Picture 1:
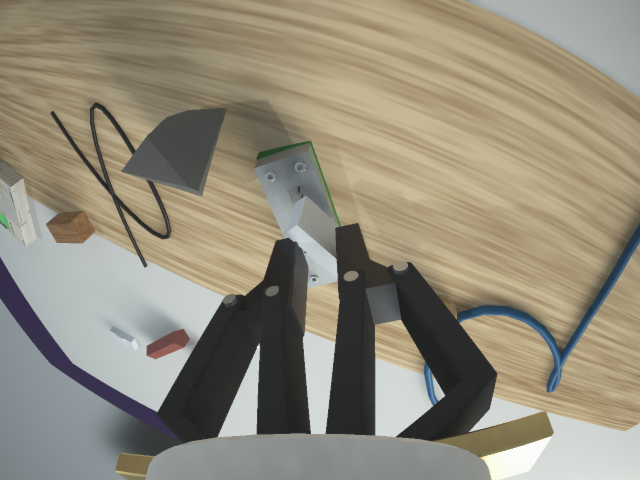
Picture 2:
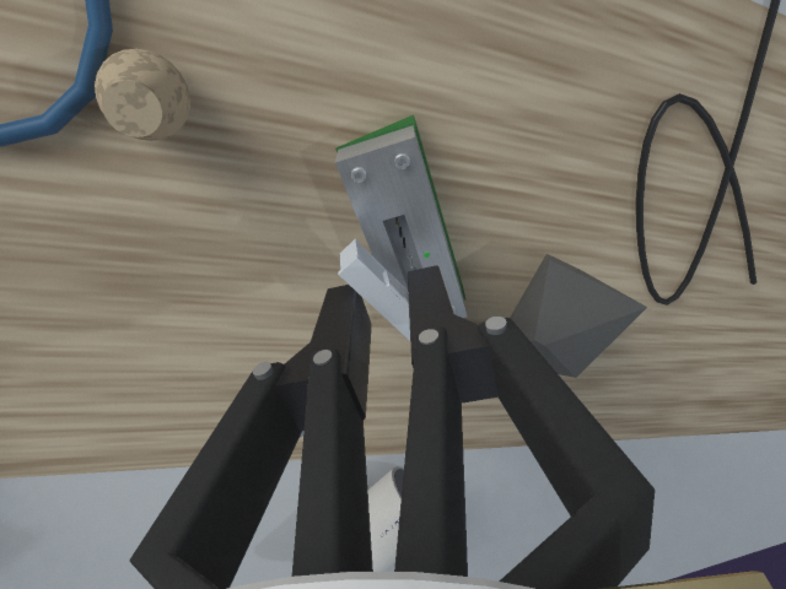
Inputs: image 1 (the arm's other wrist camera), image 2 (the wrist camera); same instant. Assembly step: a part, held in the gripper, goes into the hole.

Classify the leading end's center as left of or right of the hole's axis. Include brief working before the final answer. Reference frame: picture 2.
Leading end at (382, 279), hole at (408, 259)
Gap along the axis ≈ 8.0 mm
Pushed straight in, it lands at (382, 266)
Its miss has a component of 25.8 px left
Scale that way ≈ 2.96 px/mm
Offset = 25.8 / 2.96 = 8.7 mm
Answer: left
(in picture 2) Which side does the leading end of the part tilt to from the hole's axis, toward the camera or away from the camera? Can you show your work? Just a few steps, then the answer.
If it were straight, the part would be seen about 34° from end-on
It's seen about 24° from end-on
Its back end leans 34 - 24 = 10° toward the camera, so its leading end points away from the camera
Answer: away
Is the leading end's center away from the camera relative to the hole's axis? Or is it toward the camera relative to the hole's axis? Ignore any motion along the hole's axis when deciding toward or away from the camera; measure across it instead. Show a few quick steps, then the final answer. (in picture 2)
Picture 2: leading end at (382, 279), hole at (408, 259)
Picture 1: leading end at (326, 222), hole at (307, 218)
Let g be the gap along the axis, d the offset away from picture 2's camera, and s the offset to the right in picture 2
s ≈ -8.7 mm
In picture 2 it looks 5.9 mm out along the axis: 0.53 g + 0.85 d + 0.04 s = 5.9
In picture 1 it looks 1.0 mm out along the axis: 0.5 g - 0.86 d + 0.1 s = 1.0
Solving: g = 7.9 mm, d = 2.4 mm
Answer: away
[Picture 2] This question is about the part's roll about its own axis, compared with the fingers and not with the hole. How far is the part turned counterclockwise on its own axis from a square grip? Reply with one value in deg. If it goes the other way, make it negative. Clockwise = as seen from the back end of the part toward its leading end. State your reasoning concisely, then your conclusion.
Across its leading end, its midline runs from (374, 286) to (389, 272)
Square in the fingers, that would run from (372, 282) to (392, 276)
So it's rolled about 28° counterclockwise
Answer: 28
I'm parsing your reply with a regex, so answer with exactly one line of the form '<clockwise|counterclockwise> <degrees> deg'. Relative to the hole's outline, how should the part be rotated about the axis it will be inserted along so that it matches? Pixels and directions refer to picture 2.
clockwise 24 deg
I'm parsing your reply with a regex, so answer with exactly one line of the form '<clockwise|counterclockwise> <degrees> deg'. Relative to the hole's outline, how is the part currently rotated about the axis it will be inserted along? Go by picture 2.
counterclockwise 24 deg
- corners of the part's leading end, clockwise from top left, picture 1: (294, 202), (306, 195), (356, 241), (345, 247)
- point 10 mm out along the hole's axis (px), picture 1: (306, 230)
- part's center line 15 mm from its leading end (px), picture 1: (322, 248)
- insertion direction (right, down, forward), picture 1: [0.01, -0.56, 0.83]
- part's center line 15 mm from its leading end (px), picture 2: (387, 299)
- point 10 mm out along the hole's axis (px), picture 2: (409, 276)
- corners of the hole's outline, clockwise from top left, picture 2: (382, 220), (404, 214), (431, 294), (411, 299)
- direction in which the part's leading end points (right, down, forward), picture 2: [-0.12, -0.42, 0.90]
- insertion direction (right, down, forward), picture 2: [-0.01, -0.59, 0.81]
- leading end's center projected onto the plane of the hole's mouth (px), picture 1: (326, 213)
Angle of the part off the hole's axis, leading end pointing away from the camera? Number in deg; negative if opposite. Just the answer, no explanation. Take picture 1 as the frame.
-12
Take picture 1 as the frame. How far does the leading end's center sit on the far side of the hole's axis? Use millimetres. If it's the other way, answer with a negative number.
-3.0
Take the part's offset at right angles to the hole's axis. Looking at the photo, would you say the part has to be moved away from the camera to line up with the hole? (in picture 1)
Yes
